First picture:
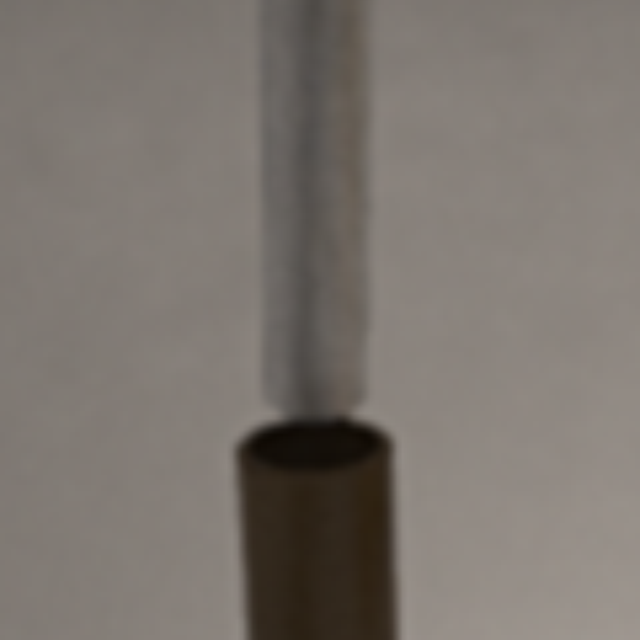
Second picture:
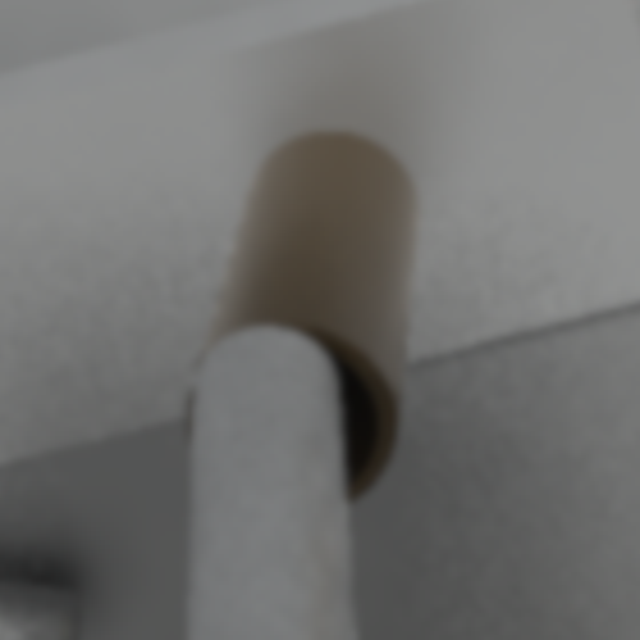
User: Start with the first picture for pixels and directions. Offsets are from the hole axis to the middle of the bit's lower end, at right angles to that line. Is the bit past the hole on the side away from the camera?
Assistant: Yes

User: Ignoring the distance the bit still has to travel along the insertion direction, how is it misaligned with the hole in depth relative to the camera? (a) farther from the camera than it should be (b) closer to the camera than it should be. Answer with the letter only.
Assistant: a

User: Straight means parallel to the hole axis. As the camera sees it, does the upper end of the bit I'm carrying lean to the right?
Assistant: Yes

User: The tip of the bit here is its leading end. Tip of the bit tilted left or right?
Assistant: Left

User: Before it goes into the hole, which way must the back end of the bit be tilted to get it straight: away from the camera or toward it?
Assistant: The back end must be tilted 7° away from the camera.

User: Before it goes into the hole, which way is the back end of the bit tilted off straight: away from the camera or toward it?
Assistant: The back end is tilted 7° toward the camera.
